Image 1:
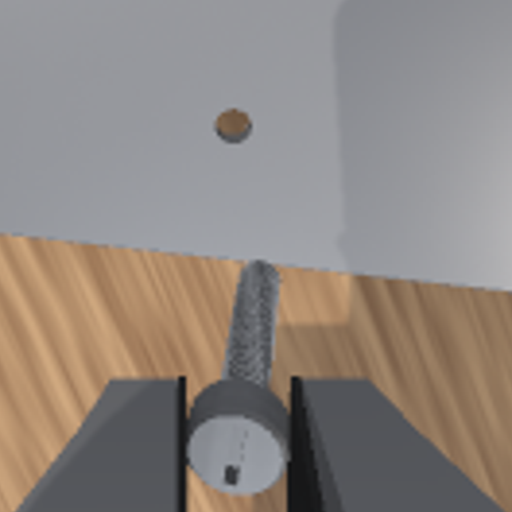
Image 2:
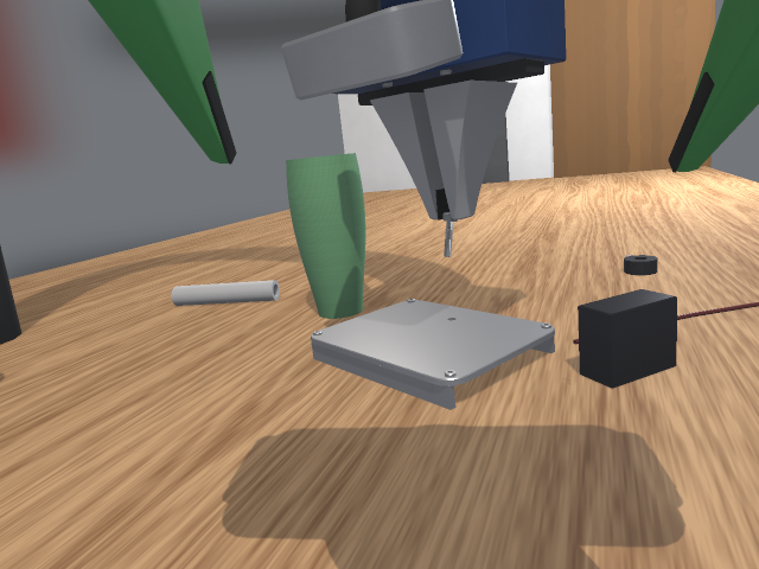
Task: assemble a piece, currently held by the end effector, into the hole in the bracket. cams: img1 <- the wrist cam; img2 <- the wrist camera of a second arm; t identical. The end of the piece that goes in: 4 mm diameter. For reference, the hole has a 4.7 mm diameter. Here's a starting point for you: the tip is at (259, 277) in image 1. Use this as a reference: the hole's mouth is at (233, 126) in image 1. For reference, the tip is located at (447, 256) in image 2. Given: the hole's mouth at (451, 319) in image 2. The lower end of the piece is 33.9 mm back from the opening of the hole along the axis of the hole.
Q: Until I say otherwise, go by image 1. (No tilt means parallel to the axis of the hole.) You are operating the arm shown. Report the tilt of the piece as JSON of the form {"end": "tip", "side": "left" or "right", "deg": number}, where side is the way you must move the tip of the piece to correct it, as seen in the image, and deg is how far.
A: {"end": "tip", "side": "left", "deg": 9}
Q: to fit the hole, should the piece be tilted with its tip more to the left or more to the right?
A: left
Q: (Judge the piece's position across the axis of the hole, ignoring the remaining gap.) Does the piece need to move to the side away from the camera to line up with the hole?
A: No
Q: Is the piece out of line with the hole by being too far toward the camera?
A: No
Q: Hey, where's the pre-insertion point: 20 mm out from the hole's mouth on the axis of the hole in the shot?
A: (242, 196)
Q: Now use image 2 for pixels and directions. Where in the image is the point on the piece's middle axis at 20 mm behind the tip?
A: (450, 218)
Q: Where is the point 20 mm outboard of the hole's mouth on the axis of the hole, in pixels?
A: (448, 282)
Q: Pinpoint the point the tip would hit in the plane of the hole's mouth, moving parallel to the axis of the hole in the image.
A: (452, 318)
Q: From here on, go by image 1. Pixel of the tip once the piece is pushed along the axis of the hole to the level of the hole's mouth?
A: (239, 137)
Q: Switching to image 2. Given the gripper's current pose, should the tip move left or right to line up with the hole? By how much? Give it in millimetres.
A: left, 0.3 mm
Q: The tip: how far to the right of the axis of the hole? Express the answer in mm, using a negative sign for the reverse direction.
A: 0.3
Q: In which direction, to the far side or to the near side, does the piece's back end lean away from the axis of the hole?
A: near side
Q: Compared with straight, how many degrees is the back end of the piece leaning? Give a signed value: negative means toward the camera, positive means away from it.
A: -3°
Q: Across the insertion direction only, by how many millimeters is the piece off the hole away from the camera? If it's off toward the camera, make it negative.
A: +1.6 mm
